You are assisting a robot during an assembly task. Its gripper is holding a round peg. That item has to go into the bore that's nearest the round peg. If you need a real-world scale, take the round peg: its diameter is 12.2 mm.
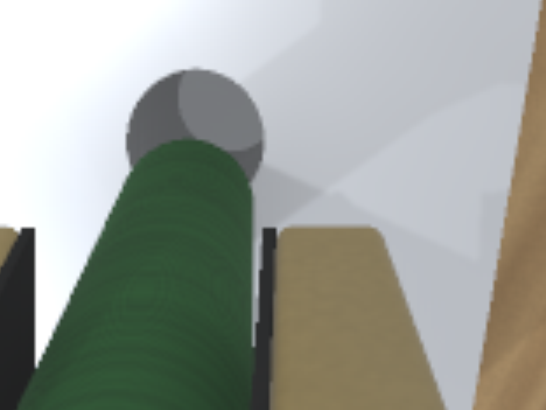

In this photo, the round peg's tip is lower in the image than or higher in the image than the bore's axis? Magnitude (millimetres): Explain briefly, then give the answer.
Tip at (186, 209), bore at (195, 140)
Gap along the axis ≈ 1.7 mm
Pushed straight in, it lands at (188, 205)
Its miss has a component of 64.9 px down in the image
Scale that way ≈ 11.38 px/mm
Offset = 64.9 / 11.38 = 5.7 mm
Answer: 5.7 mm lower
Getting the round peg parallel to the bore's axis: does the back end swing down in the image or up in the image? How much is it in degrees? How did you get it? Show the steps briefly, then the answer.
Tip at (186, 209)
30 mm back along its center line: (163, 309)
If it were straight, that would be at (135, 292)
The difference has a component of 17.1 px down in the image
At about 15.69 px/mm, that's 17.1 / 15.69 = 1.1 mm
Its back end leans asin(1.1 / 30) = 2° that way, so its tip points up in the image
Answer: 2 degrees up
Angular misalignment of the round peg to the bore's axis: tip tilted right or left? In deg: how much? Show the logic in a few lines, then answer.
Tip at (186, 209)
30 mm back along its center line: (163, 309)
If it were straight, that would be at (135, 292)
The difference has a component of 28.9 px right
At about 14.66 px/mm, that's 28.9 / 14.66 = 2.0 mm
Its back end leans asin(2.0 / 30) = 4° that way, so its tip points left
Answer: 4 degrees left
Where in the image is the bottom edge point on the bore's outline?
(194, 213)
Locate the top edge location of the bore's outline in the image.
(196, 68)
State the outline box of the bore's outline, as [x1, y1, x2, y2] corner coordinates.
[126, 69, 264, 213]
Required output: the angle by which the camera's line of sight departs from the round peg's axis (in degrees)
13
